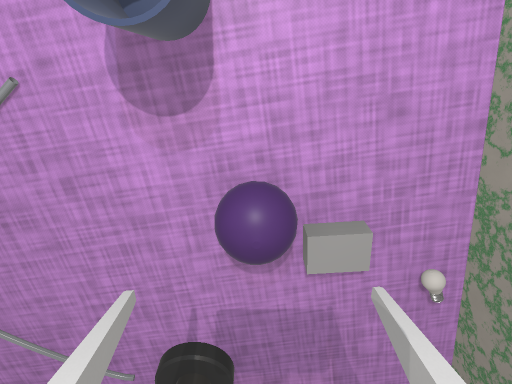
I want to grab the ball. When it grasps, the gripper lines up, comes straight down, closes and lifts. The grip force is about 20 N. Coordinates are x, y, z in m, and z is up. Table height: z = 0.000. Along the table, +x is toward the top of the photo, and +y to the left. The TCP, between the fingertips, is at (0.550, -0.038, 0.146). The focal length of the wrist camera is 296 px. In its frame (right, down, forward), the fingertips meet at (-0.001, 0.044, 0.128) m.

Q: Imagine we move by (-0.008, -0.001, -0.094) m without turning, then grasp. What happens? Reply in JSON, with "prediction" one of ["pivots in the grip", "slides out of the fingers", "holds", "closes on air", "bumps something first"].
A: {"prediction": "slides out of the fingers"}

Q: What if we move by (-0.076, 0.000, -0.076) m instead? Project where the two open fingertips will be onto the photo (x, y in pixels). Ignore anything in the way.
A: (186, 303) and (319, 301)

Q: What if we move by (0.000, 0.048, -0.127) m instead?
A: (132, 186) and (257, 185)
